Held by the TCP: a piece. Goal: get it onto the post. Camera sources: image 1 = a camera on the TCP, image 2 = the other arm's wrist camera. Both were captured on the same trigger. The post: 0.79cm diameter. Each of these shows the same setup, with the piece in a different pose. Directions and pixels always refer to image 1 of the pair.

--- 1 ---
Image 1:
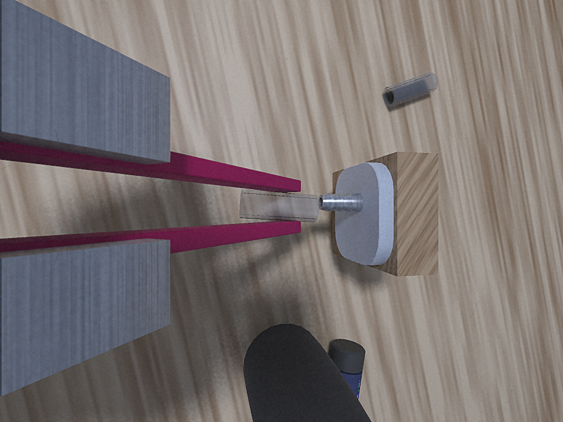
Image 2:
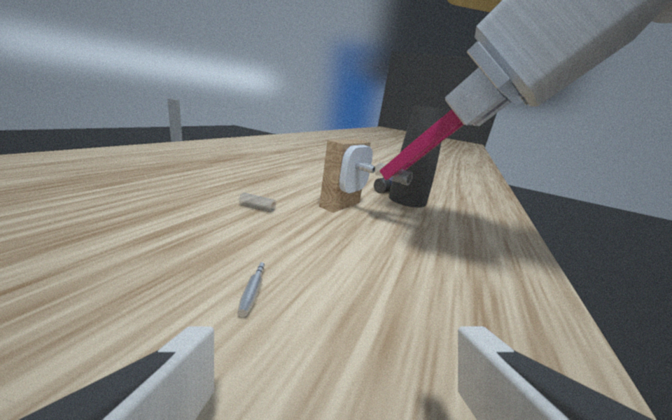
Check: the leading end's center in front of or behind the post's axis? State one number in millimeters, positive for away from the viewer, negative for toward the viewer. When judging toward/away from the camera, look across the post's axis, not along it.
-1.2
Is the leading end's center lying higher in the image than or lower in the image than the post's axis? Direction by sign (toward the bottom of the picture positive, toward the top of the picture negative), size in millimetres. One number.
2.6
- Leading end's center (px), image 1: [315, 208]
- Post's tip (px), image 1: [320, 202]

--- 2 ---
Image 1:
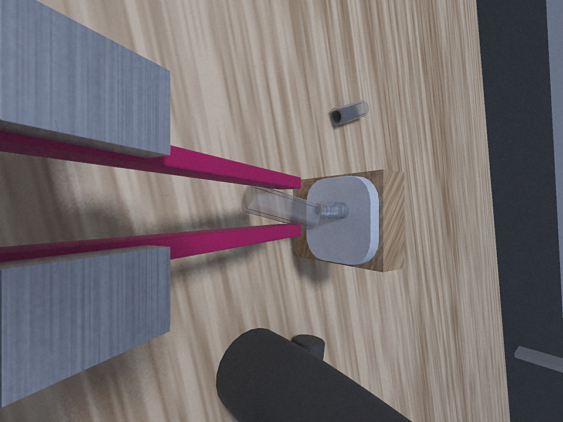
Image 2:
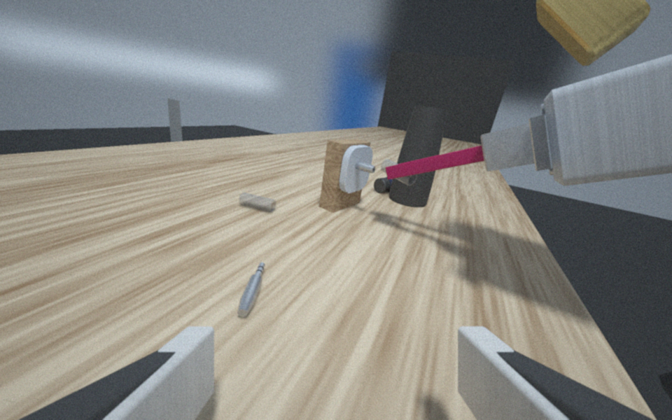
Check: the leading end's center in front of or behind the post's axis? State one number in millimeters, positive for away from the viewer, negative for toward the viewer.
-5.9
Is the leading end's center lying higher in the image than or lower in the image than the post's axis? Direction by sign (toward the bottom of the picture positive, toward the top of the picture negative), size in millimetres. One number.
2.6
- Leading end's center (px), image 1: [312, 216]
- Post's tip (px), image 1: [316, 210]

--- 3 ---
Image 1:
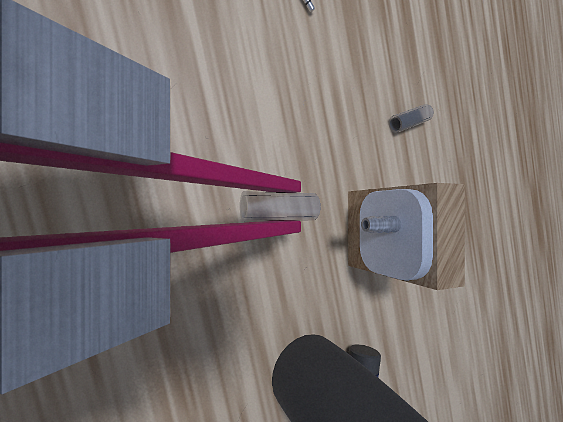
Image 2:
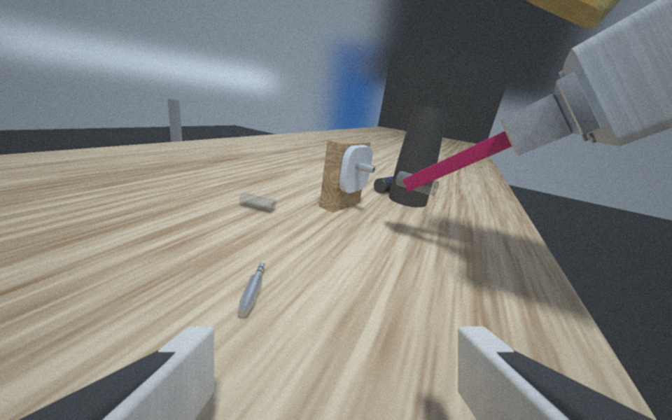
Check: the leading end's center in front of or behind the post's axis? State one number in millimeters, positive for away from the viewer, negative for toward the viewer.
-1.6
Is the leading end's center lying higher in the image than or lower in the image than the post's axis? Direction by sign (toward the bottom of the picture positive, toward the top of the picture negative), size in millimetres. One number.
-7.8
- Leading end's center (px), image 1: [313, 206]
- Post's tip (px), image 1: [365, 224]

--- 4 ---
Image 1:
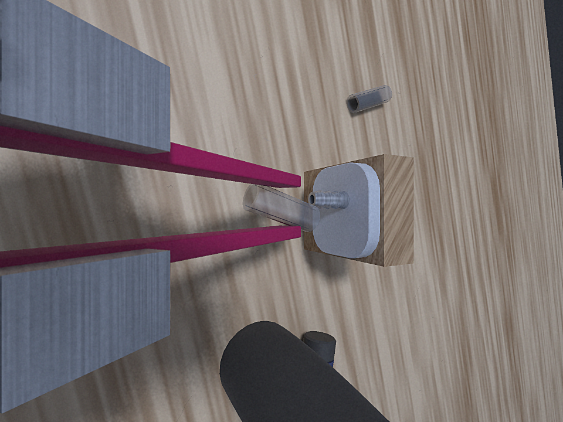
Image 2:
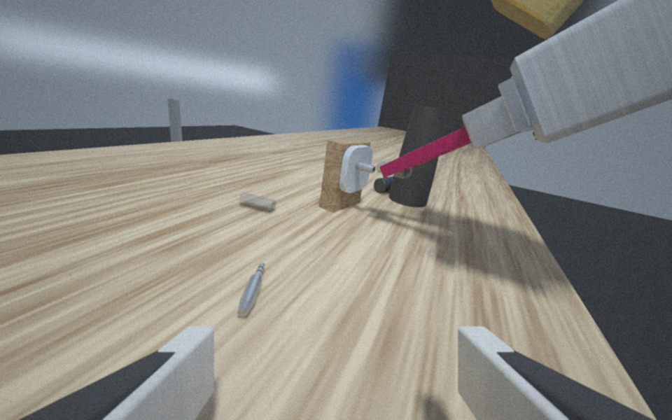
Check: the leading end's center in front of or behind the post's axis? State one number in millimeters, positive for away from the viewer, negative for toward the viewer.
-2.5
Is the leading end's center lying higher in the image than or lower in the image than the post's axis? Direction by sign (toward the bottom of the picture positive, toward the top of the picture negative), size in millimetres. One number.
8.3
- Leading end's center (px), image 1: [311, 219]
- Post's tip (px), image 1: [311, 199]

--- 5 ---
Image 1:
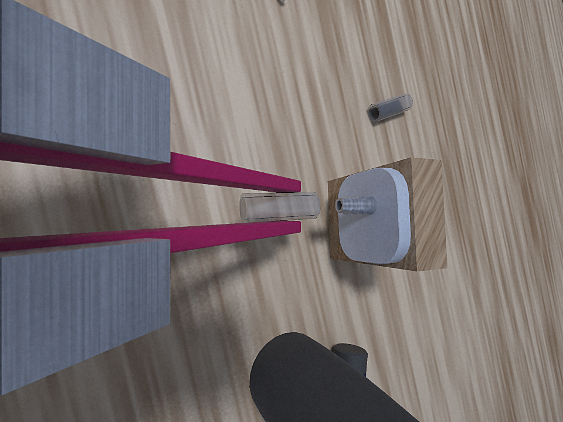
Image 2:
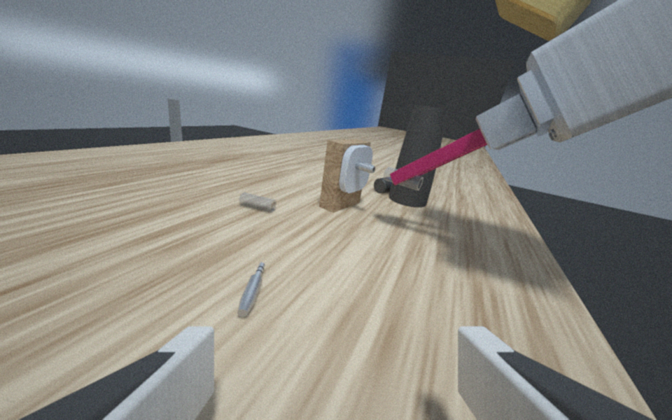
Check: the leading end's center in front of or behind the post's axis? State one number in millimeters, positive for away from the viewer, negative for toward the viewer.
-0.2
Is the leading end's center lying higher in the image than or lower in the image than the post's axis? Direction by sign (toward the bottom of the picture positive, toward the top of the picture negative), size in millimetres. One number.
0.1
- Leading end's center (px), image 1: [314, 205]
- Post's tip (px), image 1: [339, 205]
